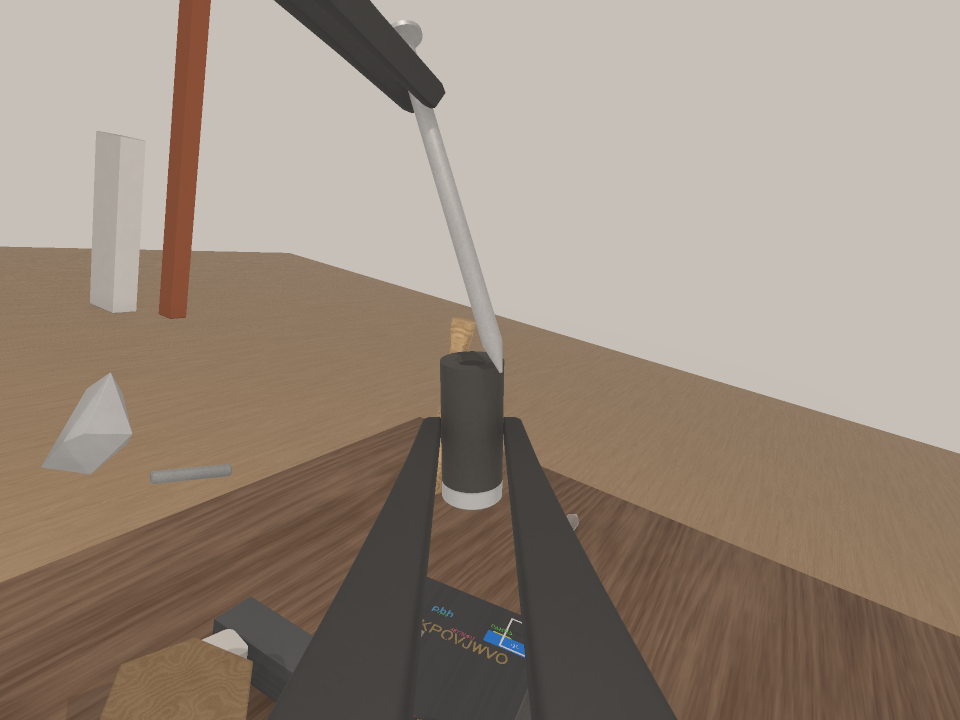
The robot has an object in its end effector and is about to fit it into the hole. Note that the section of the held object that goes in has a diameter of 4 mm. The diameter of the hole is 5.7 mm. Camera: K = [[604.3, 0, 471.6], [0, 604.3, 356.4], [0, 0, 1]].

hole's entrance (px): (472, 360)
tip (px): (501, 372)
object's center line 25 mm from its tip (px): (466, 254)
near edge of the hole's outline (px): (471, 364)
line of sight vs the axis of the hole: 73°
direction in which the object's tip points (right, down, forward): [0.27, 0.95, -0.17]
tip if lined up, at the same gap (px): (472, 358)
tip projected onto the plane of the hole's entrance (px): (501, 374)
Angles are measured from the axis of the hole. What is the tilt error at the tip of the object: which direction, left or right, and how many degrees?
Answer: Right, 16°
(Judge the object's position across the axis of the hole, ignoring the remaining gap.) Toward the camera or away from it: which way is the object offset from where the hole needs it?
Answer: Toward
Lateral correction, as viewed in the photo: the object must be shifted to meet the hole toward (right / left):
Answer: Left
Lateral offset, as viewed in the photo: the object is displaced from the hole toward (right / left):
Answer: Right
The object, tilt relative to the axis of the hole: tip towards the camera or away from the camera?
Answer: towards
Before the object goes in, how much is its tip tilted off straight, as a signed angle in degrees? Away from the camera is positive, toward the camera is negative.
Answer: -27°
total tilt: 31°
